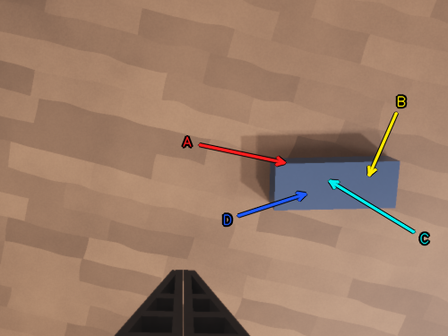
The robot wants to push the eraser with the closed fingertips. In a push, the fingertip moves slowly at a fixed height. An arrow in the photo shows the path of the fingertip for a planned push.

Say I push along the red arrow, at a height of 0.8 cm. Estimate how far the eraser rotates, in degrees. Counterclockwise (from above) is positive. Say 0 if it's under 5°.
0
